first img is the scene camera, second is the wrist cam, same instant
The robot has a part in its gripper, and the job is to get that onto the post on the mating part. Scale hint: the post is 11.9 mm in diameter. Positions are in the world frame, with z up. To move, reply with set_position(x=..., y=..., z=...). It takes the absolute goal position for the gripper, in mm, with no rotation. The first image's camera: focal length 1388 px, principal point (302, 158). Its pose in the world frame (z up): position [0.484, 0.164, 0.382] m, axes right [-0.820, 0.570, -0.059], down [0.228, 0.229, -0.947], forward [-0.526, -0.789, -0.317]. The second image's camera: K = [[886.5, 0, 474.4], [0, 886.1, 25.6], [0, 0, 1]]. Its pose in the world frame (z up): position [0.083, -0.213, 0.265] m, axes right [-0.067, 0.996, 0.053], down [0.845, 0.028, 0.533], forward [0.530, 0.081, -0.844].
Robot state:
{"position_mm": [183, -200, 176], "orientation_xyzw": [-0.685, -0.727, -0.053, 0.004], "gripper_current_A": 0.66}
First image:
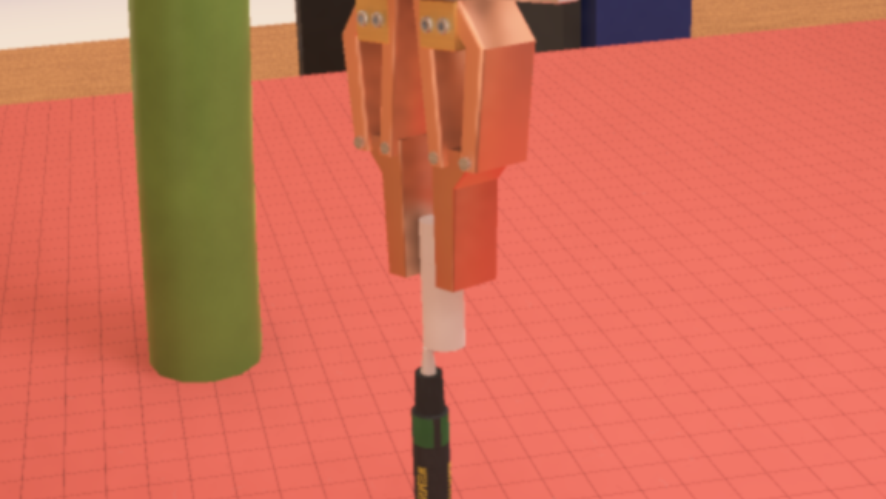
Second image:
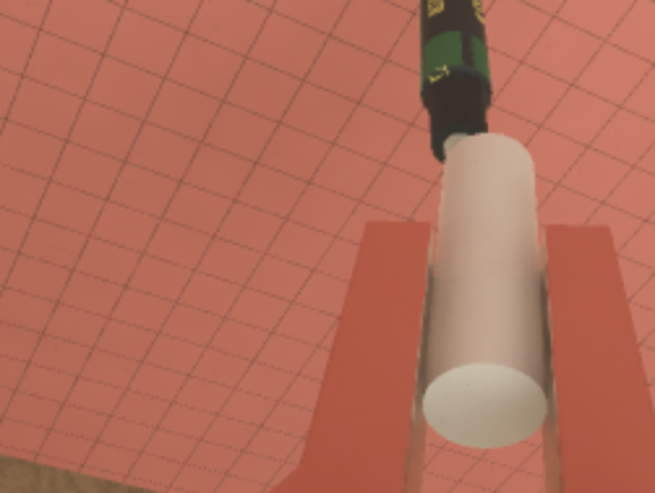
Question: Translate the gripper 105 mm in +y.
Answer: set_position(x=183, y=-95, z=176)

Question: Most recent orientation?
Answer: [-0.685, -0.727, -0.053, 0.004]

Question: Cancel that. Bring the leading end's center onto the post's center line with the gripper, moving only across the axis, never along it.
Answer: set_position(x=187, y=-204, z=176)
